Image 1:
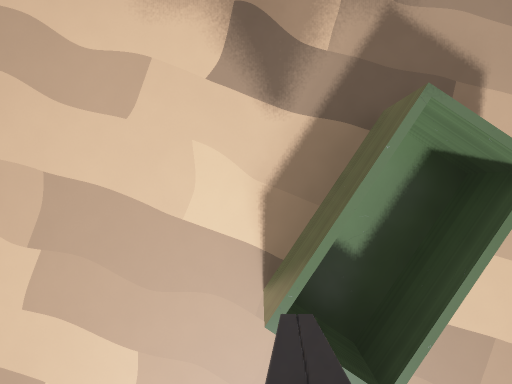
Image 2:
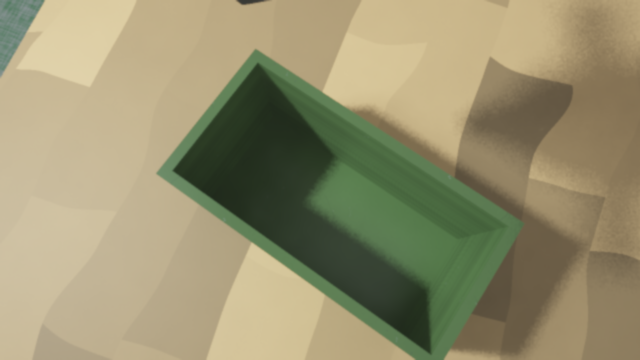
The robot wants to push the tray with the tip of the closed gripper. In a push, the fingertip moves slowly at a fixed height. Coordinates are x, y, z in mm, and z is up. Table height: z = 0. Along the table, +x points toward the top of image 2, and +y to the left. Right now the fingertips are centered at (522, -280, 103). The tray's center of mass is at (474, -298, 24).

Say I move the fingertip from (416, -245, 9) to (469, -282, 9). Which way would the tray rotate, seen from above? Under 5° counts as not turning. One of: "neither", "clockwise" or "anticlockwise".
clockwise
